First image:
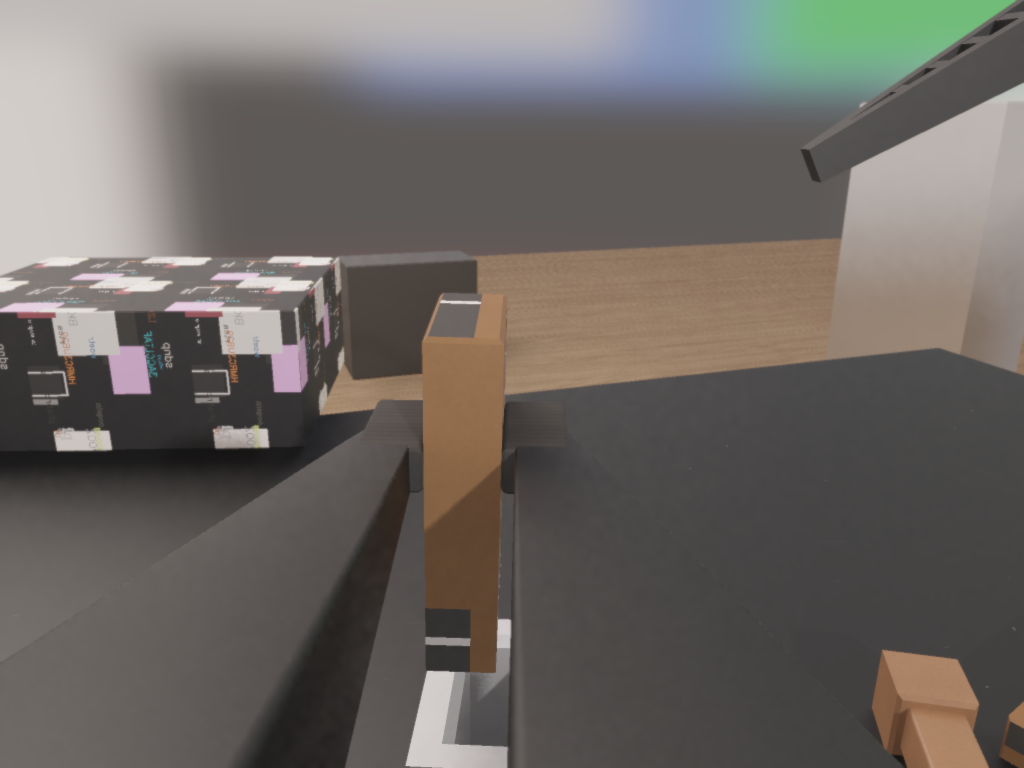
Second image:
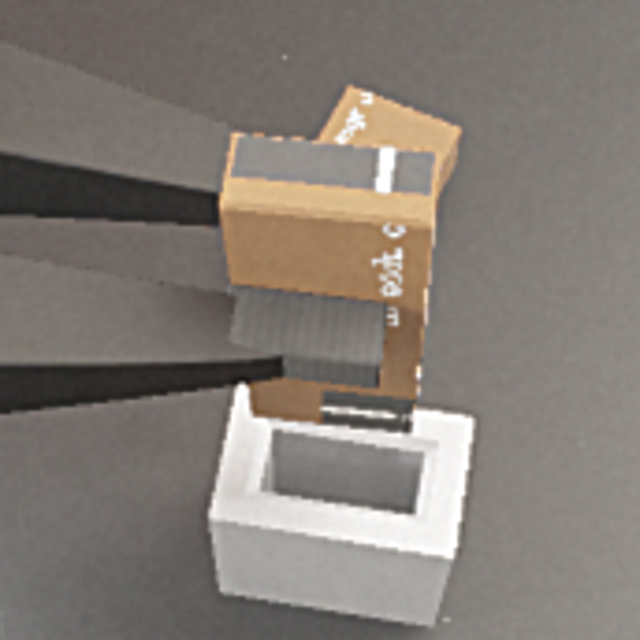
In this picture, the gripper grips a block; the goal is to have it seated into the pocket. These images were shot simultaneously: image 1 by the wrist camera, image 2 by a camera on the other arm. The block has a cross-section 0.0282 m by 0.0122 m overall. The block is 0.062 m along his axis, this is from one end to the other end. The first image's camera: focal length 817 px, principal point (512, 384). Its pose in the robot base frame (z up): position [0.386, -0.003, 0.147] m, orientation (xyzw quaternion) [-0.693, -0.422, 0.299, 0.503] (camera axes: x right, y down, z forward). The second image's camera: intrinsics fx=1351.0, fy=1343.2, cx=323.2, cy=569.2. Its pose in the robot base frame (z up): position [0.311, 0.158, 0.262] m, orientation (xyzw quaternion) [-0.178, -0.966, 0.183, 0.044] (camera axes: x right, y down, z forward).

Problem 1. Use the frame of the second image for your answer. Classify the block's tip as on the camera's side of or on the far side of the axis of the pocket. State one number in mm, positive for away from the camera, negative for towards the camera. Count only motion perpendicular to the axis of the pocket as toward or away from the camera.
5.8

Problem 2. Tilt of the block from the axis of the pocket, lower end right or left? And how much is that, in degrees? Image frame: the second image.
right, 2°

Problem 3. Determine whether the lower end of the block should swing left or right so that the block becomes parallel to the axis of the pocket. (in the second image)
left

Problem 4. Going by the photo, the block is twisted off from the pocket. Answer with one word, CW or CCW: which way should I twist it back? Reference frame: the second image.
CW

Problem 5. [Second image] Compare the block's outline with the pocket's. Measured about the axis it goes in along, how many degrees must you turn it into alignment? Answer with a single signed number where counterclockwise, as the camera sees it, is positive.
-2 degrees

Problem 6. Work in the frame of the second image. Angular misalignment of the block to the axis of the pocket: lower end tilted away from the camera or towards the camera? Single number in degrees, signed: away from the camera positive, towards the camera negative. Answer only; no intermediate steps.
1

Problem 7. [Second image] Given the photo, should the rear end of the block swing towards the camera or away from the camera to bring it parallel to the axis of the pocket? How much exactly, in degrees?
away, 1°

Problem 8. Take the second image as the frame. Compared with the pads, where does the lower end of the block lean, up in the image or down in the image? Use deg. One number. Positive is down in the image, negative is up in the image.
-1
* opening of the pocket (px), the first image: (495, 684)
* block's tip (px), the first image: (466, 624)
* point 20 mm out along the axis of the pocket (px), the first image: (496, 598)
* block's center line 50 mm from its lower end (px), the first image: (468, 379)
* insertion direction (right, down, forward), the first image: [-0.01, 0.95, 0.31]
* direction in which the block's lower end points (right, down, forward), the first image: [-0.03, 0.94, 0.35]
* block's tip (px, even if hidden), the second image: (336, 397)
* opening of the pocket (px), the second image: (343, 467)
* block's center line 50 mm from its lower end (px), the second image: (332, 228)
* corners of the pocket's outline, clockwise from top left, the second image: (271, 423), (427, 447), (417, 512), (258, 487)
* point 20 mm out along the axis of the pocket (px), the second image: (347, 415)
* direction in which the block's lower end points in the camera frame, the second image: [0.02, 0.36, 0.93]
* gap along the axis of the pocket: 15.7 mm
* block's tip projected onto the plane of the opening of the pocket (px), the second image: (333, 438)
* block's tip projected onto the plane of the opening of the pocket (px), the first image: (466, 692)
